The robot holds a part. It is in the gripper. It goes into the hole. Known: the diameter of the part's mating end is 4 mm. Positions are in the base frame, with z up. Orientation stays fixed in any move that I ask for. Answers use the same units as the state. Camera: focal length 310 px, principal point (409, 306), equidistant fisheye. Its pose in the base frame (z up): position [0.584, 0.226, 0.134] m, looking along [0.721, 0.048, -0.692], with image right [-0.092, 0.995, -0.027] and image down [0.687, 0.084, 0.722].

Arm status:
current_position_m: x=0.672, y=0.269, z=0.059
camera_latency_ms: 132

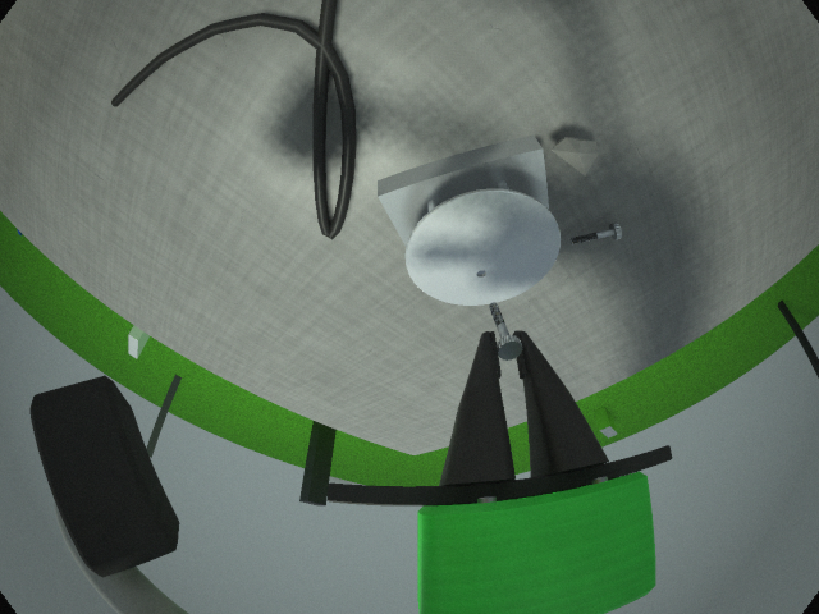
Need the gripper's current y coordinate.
0.269

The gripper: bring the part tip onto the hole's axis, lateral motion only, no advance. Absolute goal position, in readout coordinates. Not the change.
x=0.672, y=0.267, z=0.059

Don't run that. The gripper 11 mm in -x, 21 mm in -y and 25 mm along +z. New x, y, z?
x=0.661, y=0.248, z=0.084
